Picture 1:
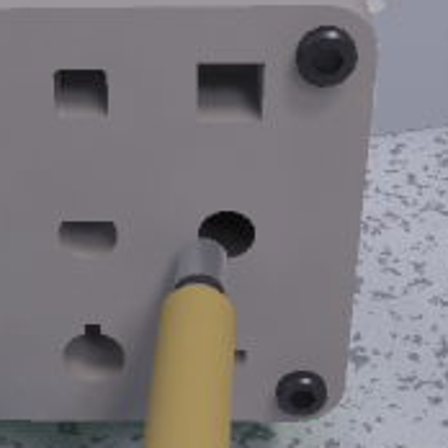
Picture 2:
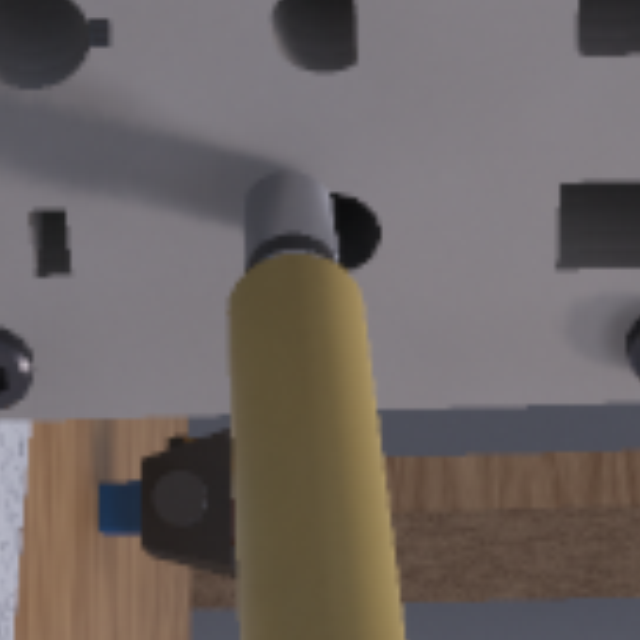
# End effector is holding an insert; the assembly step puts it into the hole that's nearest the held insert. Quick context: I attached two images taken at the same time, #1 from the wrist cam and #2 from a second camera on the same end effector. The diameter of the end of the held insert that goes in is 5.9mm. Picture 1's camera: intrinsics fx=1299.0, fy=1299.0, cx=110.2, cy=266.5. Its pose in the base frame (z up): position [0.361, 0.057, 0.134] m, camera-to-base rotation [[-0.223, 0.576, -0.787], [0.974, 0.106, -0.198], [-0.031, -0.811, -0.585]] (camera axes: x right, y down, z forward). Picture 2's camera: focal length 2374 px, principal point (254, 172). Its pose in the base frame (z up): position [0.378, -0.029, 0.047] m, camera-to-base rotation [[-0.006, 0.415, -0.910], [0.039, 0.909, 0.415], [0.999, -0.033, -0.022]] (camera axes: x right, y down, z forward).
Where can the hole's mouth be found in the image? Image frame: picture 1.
(226, 234)
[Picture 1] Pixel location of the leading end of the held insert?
(202, 257)
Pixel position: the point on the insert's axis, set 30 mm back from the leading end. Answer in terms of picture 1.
(187, 425)
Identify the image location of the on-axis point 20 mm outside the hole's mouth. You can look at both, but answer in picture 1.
(232, 343)
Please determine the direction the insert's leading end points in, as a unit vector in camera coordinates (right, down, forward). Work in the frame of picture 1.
[0.11, -0.56, 0.82]
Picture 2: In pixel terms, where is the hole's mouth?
(330, 234)
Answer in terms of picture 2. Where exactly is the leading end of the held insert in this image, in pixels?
(287, 207)
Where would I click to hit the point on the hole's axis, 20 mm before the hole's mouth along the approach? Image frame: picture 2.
(339, 435)
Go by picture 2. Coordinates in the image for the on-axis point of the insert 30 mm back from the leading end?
(311, 500)
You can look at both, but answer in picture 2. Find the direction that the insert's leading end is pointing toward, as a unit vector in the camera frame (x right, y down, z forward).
[-0.03, -0.52, 0.85]
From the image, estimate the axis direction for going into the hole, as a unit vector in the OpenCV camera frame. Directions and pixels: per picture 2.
[0.00, -0.57, 0.82]
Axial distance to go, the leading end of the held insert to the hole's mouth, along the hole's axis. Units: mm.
0.7 mm
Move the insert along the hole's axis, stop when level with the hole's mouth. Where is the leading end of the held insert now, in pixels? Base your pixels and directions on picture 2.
(286, 201)
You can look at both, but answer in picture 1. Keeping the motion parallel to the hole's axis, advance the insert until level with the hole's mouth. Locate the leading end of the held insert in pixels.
(202, 254)
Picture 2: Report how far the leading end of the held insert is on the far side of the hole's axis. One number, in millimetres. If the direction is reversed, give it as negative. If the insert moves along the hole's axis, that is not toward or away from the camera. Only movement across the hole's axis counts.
-2.8
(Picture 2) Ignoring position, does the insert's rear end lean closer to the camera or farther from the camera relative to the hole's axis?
closer
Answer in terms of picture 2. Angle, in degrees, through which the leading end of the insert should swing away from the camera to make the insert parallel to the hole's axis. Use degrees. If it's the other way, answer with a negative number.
-4
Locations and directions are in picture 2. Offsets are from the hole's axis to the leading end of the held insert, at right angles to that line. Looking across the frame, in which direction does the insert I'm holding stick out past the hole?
To the left.
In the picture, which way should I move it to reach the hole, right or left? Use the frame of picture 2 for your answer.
right
